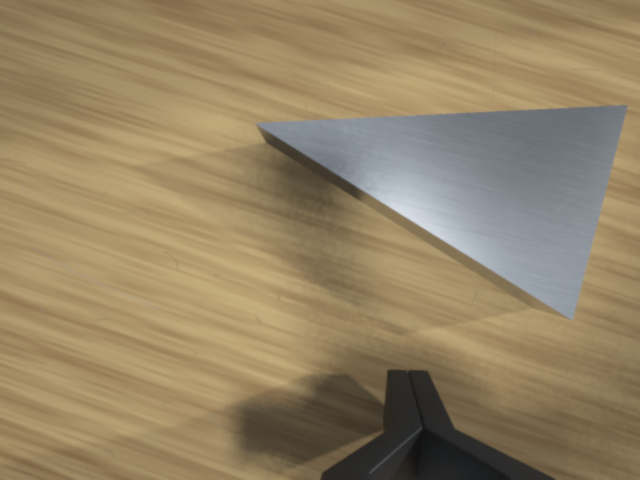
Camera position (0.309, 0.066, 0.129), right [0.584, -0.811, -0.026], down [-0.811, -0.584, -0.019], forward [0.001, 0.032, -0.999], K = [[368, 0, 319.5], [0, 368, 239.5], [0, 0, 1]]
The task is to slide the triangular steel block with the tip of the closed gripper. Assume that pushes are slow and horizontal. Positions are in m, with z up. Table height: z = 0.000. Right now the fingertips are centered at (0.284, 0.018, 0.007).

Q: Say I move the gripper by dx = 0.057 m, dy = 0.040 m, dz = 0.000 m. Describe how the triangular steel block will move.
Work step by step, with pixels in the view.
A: The push goes from (404, 396) to (406, 182).
In the view, it goes mostly up.
The center of mass is at (469, 187). Projected to the push's height, it's at (465, 189).
The push's line passes left of the center of mass.
Pushing up, left of the center of mass, turns it clockwise.
Answer: It slides, and turns clockwise by about 30° (seen from above).
